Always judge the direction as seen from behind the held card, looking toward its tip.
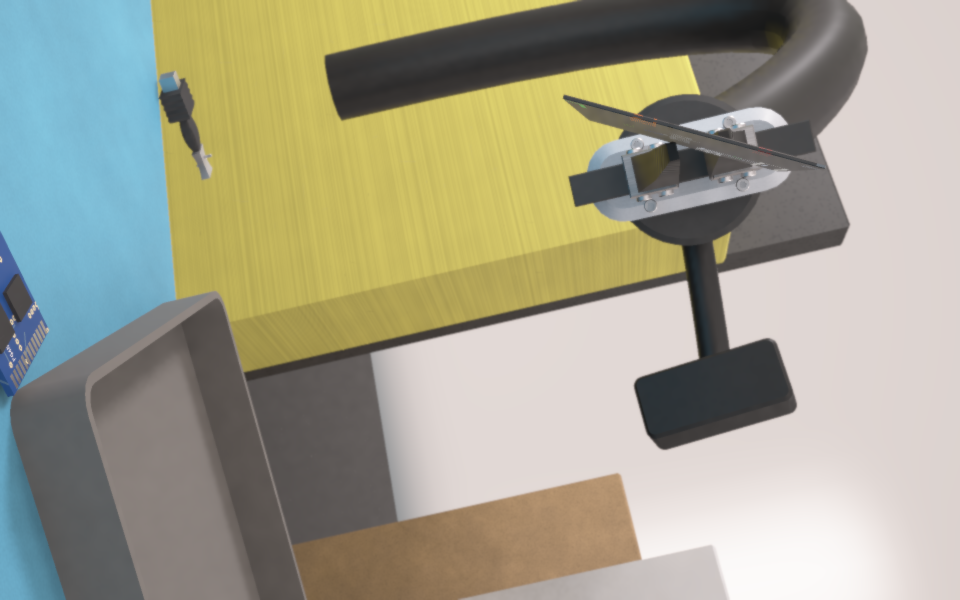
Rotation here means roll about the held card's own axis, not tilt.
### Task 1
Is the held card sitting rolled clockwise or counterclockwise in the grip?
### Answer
Counterclockwise
